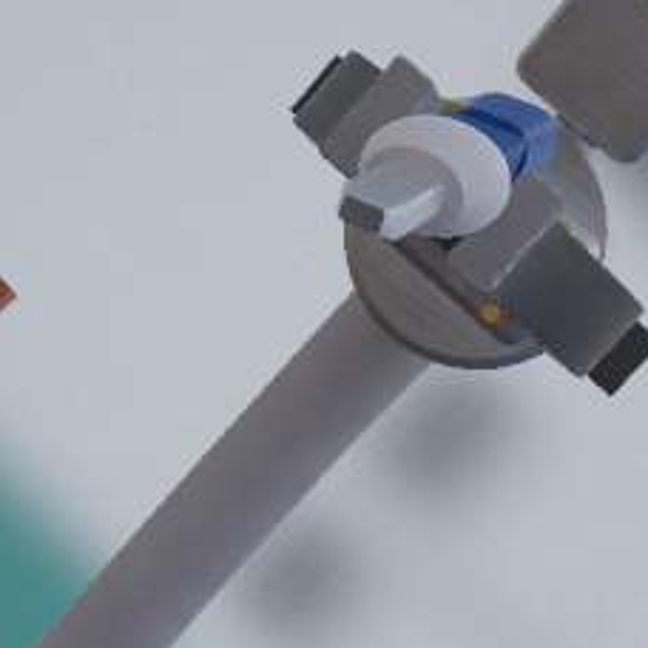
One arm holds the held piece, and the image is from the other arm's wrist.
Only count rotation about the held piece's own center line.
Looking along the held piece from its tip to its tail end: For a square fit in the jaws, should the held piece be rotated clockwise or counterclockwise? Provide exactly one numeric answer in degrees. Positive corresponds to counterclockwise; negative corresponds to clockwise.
-19.6
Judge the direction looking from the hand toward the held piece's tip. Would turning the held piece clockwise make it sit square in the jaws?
no
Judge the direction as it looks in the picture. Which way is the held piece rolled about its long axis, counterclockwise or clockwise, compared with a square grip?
counterclockwise
